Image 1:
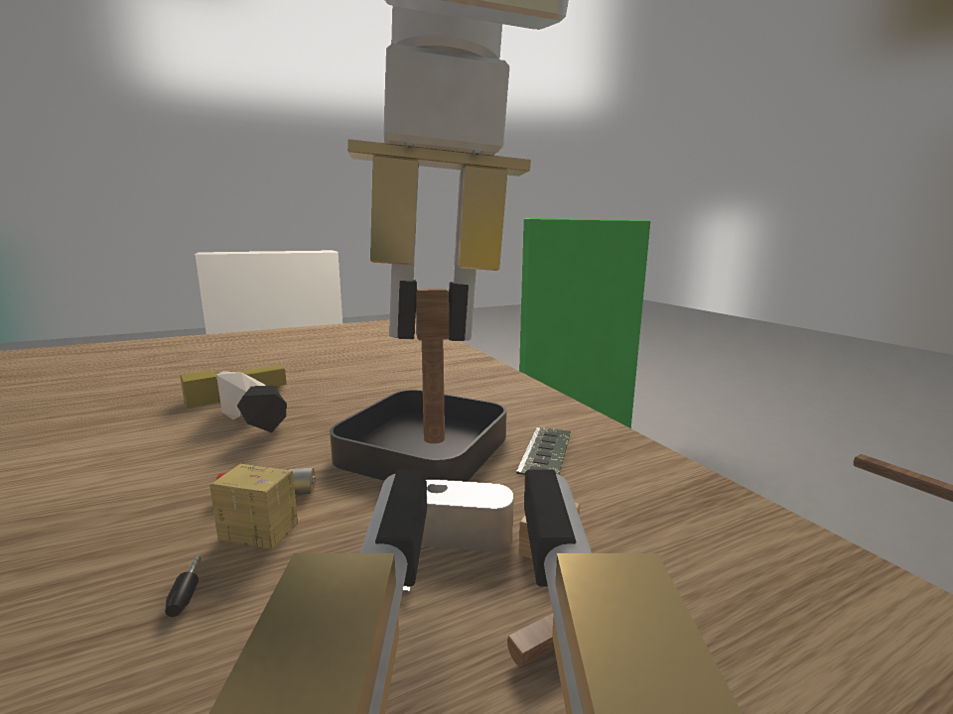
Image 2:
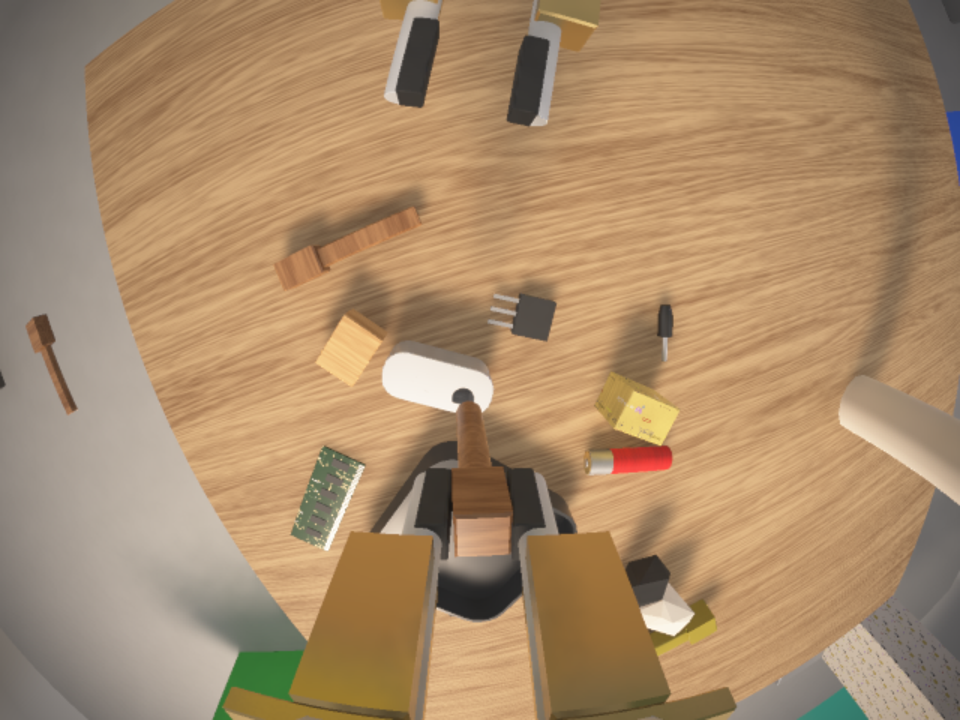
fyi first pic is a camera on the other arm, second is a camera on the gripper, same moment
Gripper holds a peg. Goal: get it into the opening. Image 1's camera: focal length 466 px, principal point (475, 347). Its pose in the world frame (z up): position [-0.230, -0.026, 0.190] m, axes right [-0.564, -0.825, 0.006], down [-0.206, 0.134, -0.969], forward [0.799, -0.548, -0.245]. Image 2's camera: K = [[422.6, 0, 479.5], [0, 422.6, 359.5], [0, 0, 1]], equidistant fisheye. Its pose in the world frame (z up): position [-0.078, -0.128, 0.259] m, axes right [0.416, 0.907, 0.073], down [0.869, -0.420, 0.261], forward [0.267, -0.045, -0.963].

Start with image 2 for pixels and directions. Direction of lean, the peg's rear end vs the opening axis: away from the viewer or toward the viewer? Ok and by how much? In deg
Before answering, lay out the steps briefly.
If it were straight, the peg would be seen about 22° from end-on
It's seen about 25° from end-on
Its rear end leans 25 - 22 = 3° away from the viewer, so its tip points toward the viewer
=> Away, 3°
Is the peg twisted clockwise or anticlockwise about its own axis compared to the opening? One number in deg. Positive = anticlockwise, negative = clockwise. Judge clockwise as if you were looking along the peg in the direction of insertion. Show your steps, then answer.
Across its tip, its midline runs from (456, 412) to (480, 412)
Matched to the opening, that would run from (457, 409) to (480, 415)
So it's rolled about 16° anticlockwise
=> 16
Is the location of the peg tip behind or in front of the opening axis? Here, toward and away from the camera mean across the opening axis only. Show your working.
Image 2: tip at (468, 412), opening at (463, 398)
Image 1: tip at (434, 439), opening at (437, 487)
Let g be the gap along the axis, d the offset away from image 2's camera, and s the offset to the right in image 2
s ≈ 2.3 mm
In image 2 it looks 7.1 mm out along the axis: 0.35 g + 0.94 d - 0.01 s = 7.1
In image 1 it looks 27.9 mm out along the axis: 0.86 g + 0.51 d - 0.09 s = 27.9
Solving: g = 36.2 mm, d = -5.9 mm
=> In front
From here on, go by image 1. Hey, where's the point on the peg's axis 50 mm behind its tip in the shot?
(432, 359)
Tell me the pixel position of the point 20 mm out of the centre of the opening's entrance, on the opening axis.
(436, 459)
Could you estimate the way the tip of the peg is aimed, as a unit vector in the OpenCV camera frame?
[0.00, 0.98, 0.20]
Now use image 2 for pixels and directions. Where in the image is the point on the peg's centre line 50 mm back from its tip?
(475, 467)
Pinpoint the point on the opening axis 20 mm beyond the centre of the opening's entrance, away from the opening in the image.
(464, 411)
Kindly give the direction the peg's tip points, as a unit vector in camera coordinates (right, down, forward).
[-0.07, -0.31, 0.95]
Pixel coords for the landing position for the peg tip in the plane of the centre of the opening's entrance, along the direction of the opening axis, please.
(465, 388)
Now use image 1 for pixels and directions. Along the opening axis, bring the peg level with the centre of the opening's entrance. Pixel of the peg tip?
(435, 493)
